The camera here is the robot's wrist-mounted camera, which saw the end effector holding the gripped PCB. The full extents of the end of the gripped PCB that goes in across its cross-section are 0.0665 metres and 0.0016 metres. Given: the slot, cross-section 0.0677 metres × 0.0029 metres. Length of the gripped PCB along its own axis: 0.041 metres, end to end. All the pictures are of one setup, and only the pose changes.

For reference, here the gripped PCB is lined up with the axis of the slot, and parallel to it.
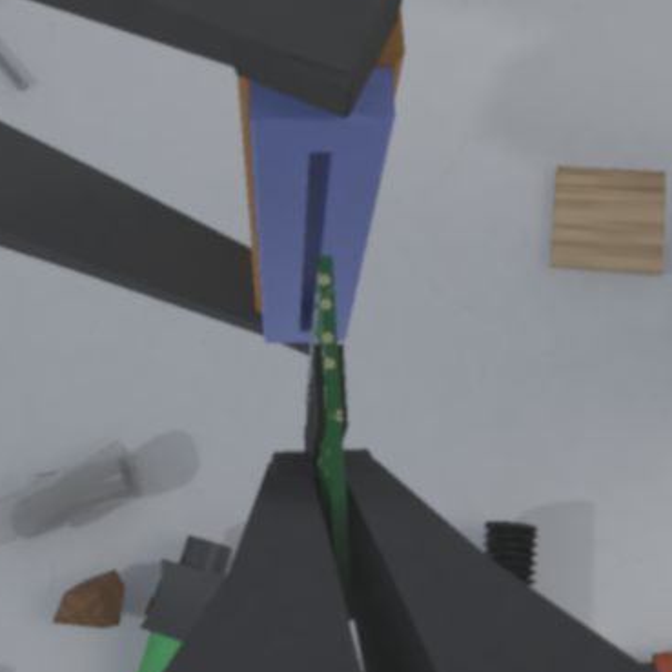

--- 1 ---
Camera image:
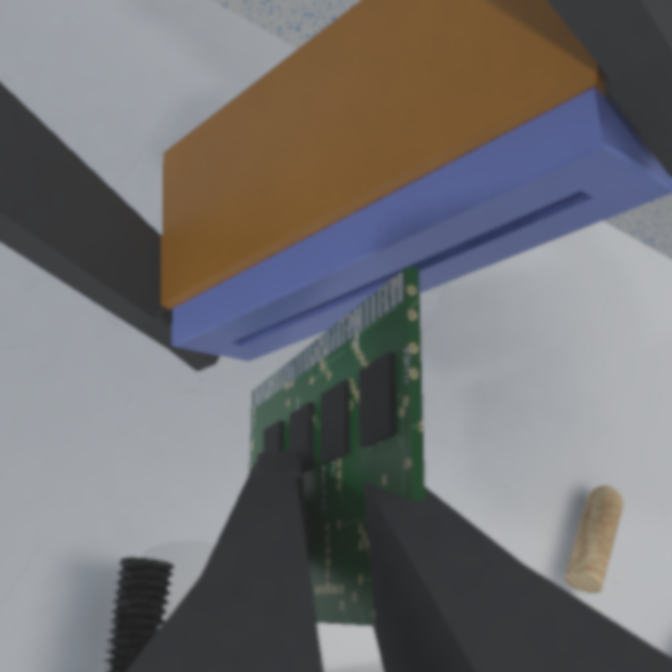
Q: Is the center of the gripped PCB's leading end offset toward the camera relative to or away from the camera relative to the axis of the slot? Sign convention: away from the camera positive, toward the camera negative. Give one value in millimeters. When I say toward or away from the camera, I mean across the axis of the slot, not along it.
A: 10.5

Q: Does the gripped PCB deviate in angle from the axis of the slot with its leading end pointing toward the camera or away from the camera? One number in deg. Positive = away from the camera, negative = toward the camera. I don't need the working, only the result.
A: -1

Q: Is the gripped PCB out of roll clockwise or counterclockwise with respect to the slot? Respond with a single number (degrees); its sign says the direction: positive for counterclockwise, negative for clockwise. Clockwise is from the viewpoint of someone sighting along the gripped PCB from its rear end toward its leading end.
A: 22

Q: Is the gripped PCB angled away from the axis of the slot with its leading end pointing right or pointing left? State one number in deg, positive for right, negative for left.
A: 3

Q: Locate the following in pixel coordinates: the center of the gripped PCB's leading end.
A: (316, 342)

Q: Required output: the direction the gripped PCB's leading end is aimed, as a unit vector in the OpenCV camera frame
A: [0.02, -0.95, 0.30]
